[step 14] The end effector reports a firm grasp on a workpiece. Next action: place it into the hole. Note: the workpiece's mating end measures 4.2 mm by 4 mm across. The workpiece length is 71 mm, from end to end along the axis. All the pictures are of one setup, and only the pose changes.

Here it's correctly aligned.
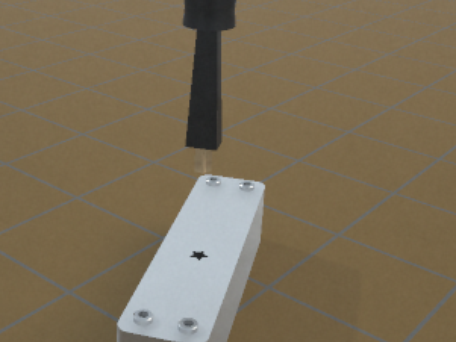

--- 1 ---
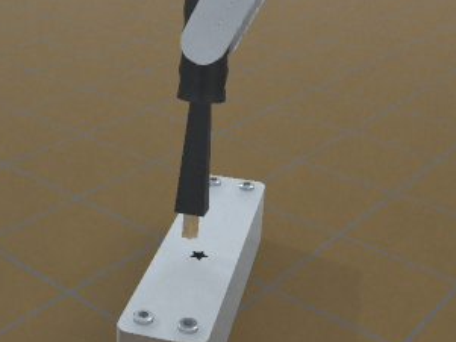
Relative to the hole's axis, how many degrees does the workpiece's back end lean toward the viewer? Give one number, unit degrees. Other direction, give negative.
-8
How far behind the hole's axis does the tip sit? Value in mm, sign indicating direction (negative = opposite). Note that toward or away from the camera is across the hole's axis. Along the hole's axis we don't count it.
1.9
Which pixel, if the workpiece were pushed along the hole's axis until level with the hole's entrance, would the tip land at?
(188, 251)

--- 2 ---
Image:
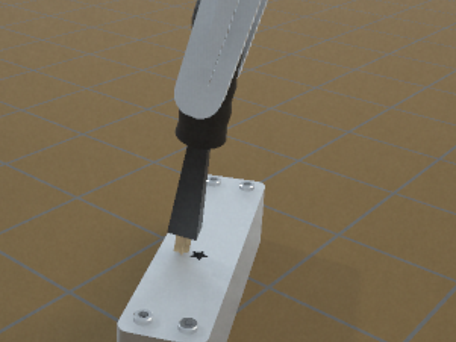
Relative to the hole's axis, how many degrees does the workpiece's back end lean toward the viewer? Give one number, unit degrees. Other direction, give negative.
11
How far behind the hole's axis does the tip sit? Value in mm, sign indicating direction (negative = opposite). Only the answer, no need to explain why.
1.3
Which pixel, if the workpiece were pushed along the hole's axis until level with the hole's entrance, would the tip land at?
(181, 251)

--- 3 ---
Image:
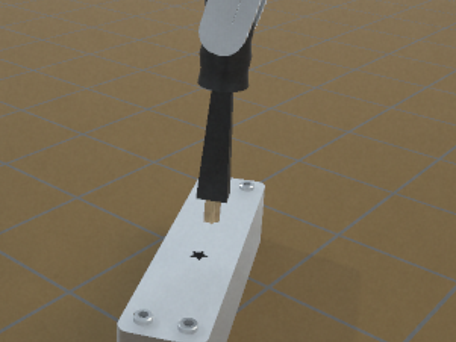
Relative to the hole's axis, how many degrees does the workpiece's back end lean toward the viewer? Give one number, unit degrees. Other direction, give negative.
-1
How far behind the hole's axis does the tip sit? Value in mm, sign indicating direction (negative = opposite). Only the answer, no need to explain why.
1.1
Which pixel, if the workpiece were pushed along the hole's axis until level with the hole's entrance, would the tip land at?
(209, 253)

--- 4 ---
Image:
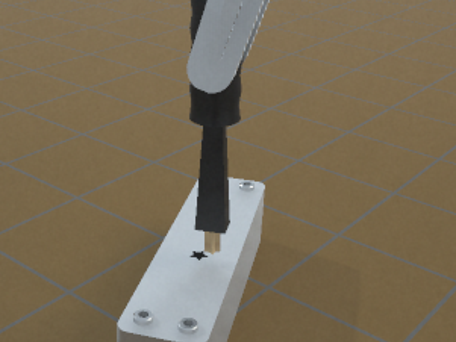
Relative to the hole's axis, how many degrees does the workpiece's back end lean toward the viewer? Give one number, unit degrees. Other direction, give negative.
0
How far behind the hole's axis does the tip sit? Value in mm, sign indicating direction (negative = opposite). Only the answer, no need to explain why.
-1.6
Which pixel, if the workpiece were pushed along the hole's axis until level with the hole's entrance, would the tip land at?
(211, 259)
